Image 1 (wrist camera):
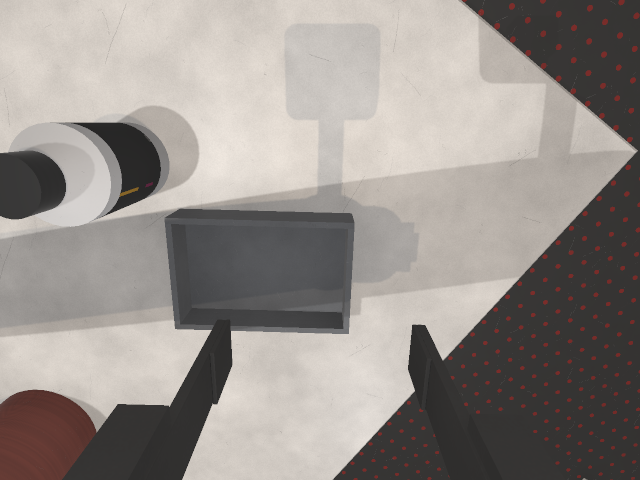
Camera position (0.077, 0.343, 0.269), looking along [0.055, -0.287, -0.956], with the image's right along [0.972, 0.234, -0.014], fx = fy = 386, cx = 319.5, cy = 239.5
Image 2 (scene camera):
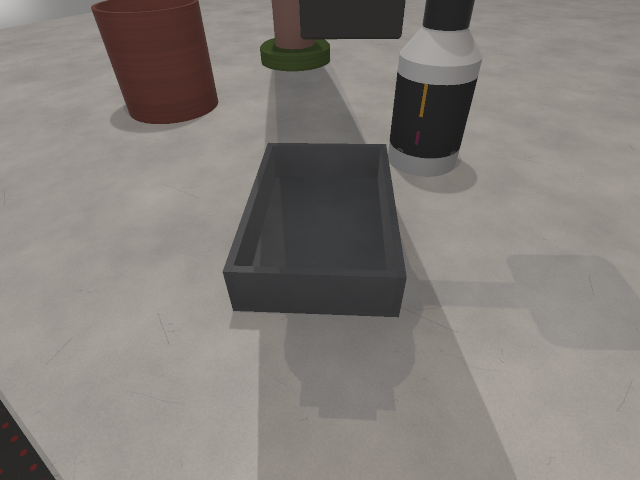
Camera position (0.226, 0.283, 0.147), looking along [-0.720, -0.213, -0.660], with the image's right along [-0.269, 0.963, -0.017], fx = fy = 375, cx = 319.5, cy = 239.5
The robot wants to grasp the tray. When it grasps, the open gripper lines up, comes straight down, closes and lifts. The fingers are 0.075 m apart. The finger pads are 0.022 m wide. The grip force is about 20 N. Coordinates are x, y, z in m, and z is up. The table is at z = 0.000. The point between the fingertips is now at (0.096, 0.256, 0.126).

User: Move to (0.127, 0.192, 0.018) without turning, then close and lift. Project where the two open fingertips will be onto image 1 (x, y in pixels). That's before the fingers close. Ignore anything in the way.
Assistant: (292, 345) and (393, 348)

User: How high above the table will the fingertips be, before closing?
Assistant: 0.018 m

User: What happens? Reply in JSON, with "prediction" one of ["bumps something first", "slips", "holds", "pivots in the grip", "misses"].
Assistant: {"prediction": "misses"}
